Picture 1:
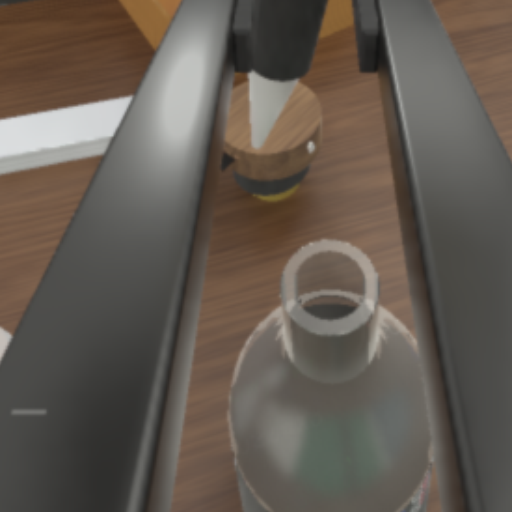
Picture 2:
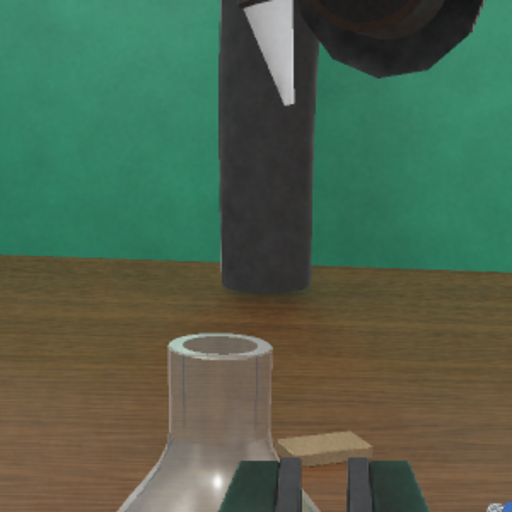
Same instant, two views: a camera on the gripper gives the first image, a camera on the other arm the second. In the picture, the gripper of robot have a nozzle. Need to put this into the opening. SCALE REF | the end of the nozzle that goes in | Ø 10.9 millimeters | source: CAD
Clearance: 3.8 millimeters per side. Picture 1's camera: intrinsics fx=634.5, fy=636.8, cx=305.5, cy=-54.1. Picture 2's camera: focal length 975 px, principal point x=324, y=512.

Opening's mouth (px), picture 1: x=329, y=283
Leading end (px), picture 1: x=256, y=144
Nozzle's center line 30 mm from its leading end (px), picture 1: x=285, y=22
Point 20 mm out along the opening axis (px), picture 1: x=328, y=232
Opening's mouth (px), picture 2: x=220, y=345
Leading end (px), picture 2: x=289, y=104
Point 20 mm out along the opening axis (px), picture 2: x=220, y=261
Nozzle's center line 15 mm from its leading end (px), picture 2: x=274, y=31
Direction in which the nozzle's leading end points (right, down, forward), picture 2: [0.21, 0.89, 0.41]
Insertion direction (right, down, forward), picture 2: [-0.04, 0.92, 0.40]
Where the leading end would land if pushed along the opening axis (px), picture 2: x=282, y=346
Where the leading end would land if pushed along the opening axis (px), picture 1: x=272, y=303
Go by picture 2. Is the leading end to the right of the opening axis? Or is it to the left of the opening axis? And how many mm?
Right, 15.3 mm
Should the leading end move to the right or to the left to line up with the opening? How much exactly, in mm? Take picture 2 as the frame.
Left, 15.3 mm
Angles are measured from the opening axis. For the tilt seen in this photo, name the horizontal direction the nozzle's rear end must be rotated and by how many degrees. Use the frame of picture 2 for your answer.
Right, 15°
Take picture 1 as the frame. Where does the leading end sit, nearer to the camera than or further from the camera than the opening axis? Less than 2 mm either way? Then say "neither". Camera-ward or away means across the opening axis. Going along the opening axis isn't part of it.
Nearer
